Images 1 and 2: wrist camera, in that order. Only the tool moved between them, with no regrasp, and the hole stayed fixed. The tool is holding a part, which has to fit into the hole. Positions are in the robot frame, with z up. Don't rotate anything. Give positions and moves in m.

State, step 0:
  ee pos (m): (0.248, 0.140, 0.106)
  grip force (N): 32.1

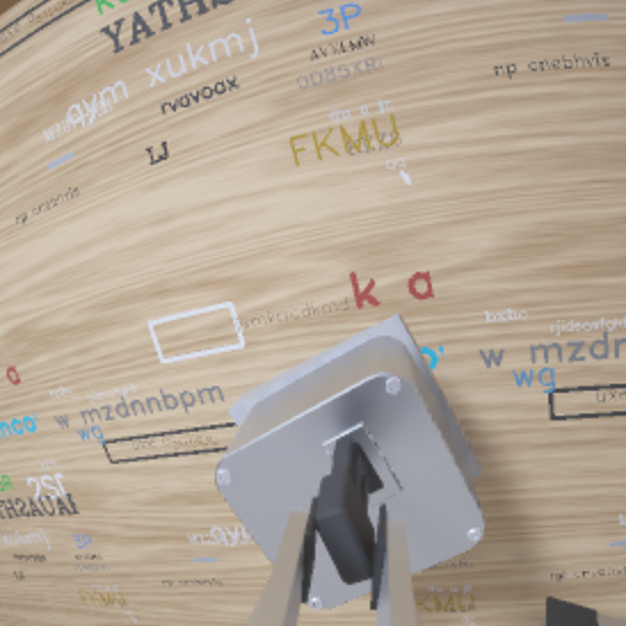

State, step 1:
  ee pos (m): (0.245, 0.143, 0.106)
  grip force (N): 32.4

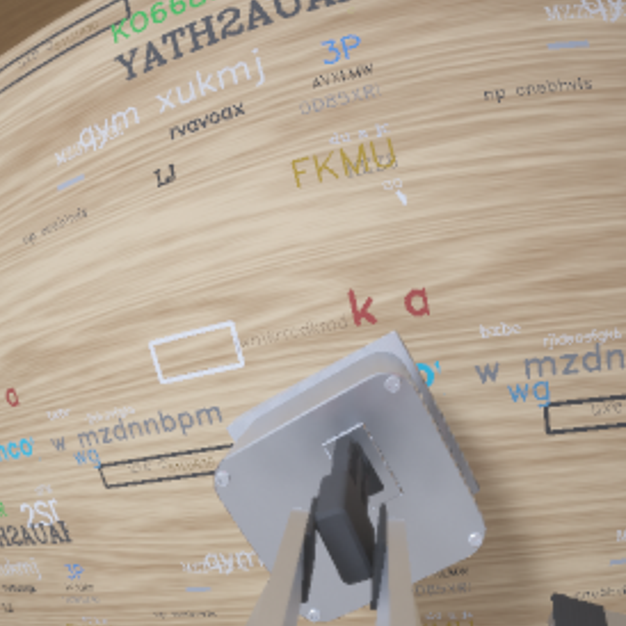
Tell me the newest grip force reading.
32.4 N

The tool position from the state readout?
(0.245, 0.143, 0.106)

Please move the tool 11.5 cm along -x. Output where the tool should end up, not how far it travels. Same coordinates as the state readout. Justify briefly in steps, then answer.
Now at (0.245, 0.143, 0.106)
Move by (-0.115, 0.000, 0.000)
x: 0.245 - 0.115 = 0.130
y: 0.143 + 0.000 = 0.143
z: 0.106 + 0.000 = 0.106
Answer: (0.130, 0.143, 0.106)

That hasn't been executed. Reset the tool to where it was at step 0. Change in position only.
(0.003, -0.003, 0.000)
